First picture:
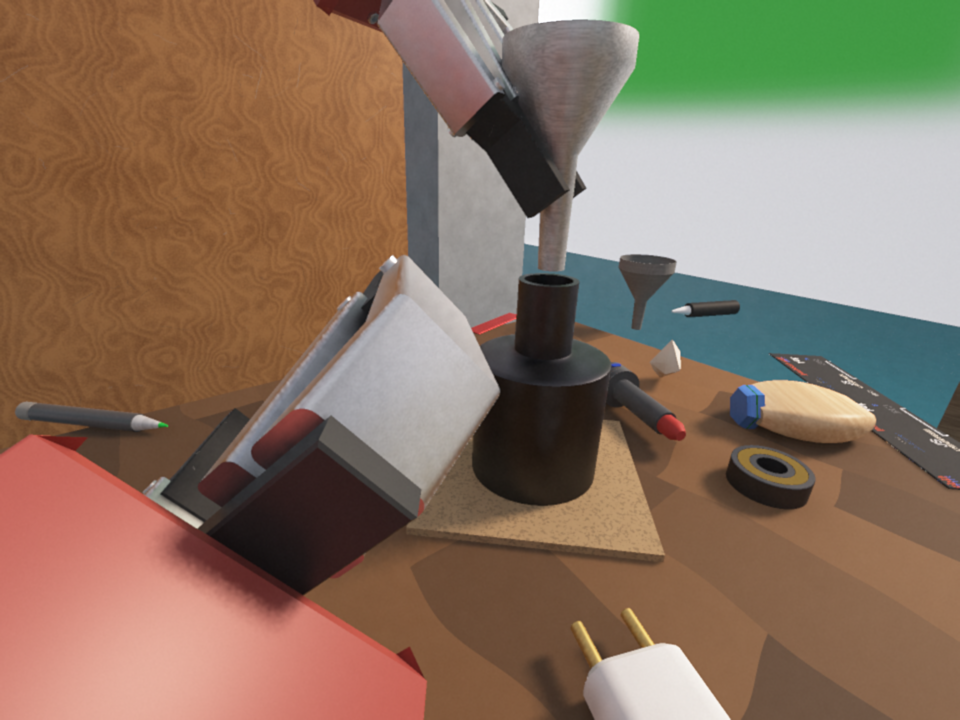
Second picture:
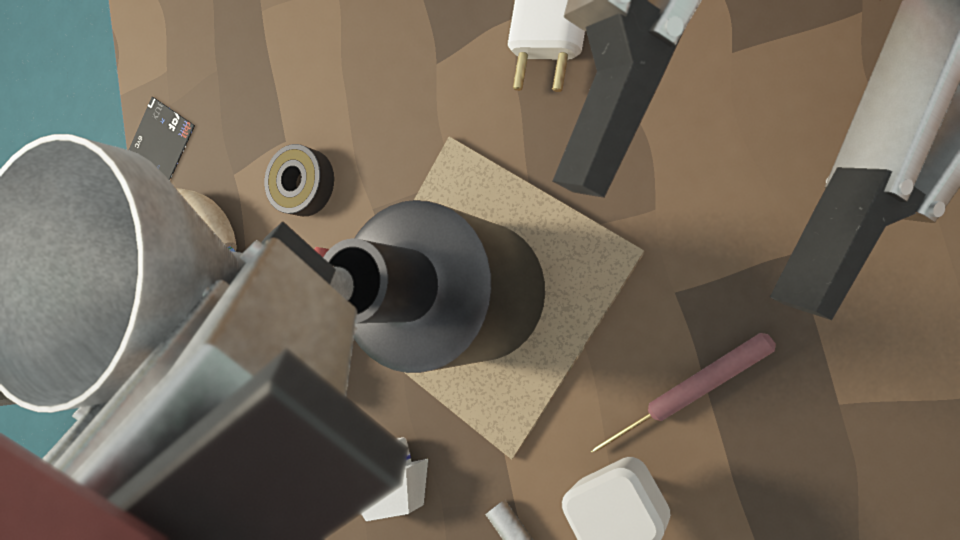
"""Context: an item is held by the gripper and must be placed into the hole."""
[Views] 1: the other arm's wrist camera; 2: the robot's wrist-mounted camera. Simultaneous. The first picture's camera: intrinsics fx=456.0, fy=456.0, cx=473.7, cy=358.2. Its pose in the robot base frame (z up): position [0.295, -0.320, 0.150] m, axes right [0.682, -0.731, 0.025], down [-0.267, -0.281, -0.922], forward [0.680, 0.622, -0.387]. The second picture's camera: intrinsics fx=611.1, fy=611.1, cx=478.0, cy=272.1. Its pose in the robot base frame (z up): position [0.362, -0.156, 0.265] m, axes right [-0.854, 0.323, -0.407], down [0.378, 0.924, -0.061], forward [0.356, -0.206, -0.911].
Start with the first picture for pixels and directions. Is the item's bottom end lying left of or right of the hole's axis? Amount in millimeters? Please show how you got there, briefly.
Tip at [550, 268], hole at [548, 279]
Gap along the axis ≈ 4.4 mm
Pushed straight in, it lands at [550, 278]
Its miss has a component of 1.1 px right
Scale that way ≈ 2.23 px/mm
Offset = 1.1 / 2.23 = 0.5 mm
Answer: 0.5 mm right
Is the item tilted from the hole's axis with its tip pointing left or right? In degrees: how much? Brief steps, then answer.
Tip at [550, 268]
50 mm back along its center line: [560, 146]
If it were straight, that would be at [561, 146]
The difference has a component of 1.4 px left
At about 2.47 px/mm, that's 1.4 / 2.47 = 0.6 mm
Its rear end leans asin(0.6 / 50) = 1° that way, so its tip points right
Answer: 1° right
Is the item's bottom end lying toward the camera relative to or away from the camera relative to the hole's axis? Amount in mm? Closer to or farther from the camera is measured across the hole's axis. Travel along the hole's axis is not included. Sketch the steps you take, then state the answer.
The first picture: tip at [550, 268], hole at [548, 279]
The second picture: tip at [337, 286], hole at [351, 280]
Let g be the gap along the axis, d the offset away from the first picture's camera, and s the offset to the right in the first picture
s ≈ 0.5 mm
In the first picture it looks 4.9 mm out along the axis: 0.98 g + 0.22 d = 4.9
In the second picture it looks 2.1 mm across the axis (down is positive): 0.86 d - 0.51 s = 2.1
Solving: g = 4.4 mm, d = 2.7 mm
Answer: 2.7 mm away
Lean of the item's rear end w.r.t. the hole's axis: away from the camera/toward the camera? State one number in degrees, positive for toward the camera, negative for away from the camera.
0
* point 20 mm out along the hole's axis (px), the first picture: [552, 233]
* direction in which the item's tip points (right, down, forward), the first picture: [-0.01, 0.92, 0.38]
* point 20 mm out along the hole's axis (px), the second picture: [309, 277]
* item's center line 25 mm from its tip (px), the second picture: [281, 283]
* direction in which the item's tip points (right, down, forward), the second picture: [0.40, 0.05, 0.91]
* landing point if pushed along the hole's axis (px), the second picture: [345, 287]
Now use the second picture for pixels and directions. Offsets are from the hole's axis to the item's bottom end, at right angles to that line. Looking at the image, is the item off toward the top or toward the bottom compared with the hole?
It's off toward the bottom of the image.
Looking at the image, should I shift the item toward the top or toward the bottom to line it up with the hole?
Shift it toward the top of the image.
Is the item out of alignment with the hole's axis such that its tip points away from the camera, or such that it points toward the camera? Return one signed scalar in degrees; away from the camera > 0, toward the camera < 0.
0
